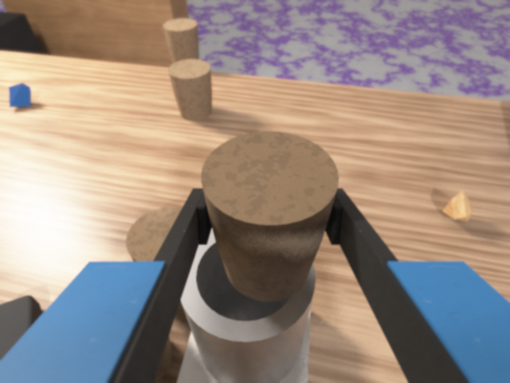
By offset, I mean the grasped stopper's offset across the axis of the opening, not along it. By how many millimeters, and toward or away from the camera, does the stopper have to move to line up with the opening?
3.4 mm toward the camera.
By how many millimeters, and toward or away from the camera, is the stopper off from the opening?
3.4 mm away from the camera.
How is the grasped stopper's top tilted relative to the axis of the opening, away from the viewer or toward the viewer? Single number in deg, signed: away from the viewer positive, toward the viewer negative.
0
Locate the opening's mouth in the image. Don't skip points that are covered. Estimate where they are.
[246, 272]
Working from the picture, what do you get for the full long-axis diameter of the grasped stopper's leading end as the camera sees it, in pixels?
83
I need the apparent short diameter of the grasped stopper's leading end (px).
71
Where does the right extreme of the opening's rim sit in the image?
[296, 271]
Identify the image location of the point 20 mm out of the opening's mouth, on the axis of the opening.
[244, 235]
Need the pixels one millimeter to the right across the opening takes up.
3.0
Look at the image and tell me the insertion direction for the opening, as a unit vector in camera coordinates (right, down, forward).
[0.01, 0.70, 0.71]
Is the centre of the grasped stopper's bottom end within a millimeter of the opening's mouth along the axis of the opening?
yes
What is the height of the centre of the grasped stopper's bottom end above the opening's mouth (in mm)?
0.2
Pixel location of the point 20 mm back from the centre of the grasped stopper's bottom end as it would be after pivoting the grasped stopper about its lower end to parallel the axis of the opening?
[268, 225]
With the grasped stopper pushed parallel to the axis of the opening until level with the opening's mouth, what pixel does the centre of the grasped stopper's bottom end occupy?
[267, 262]
